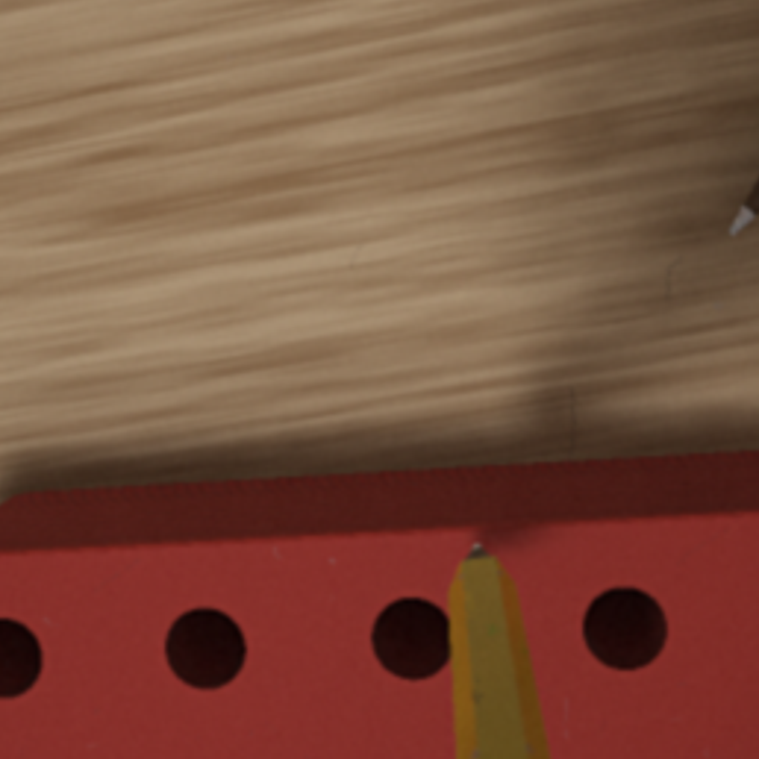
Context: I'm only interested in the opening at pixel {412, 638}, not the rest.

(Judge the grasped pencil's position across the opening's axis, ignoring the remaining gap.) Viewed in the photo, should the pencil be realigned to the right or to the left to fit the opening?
Left
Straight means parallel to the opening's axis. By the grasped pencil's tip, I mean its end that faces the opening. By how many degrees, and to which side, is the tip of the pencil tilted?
4° to the left
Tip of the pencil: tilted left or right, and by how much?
Left by 4°
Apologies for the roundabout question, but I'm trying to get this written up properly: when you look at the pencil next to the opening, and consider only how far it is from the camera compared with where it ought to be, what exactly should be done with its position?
Move it farther from the camera
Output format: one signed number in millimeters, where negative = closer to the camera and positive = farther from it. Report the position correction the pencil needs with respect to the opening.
17.4
